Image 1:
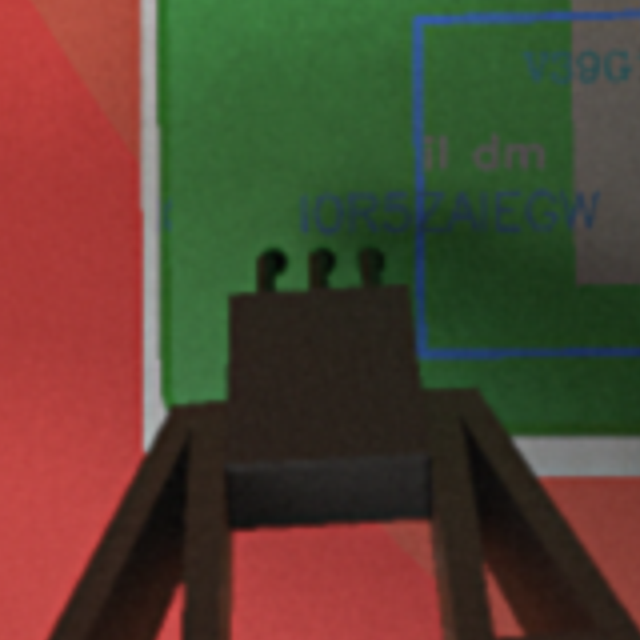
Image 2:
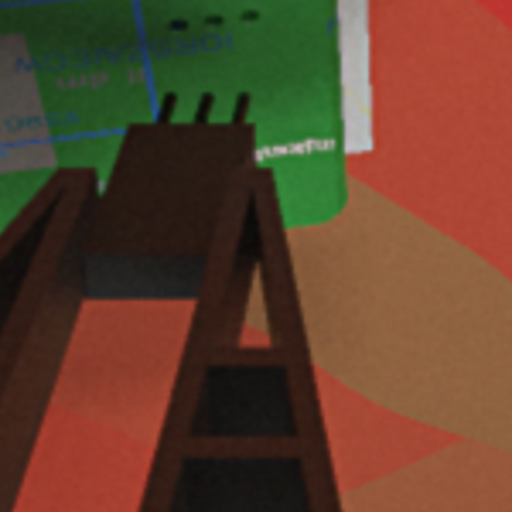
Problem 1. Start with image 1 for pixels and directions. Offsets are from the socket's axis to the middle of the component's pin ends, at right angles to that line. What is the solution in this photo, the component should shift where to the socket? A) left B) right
A
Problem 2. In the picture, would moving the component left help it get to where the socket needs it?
Yes
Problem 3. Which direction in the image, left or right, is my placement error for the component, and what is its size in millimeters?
Right, 1.1 mm
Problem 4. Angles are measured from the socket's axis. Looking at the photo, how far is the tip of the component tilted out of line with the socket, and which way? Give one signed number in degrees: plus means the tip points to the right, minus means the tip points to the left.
-10°
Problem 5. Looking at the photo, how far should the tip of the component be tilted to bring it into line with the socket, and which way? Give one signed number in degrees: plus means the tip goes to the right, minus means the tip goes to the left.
10°
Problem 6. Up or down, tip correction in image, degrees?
Down 26°
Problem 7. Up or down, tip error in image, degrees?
Up 26°
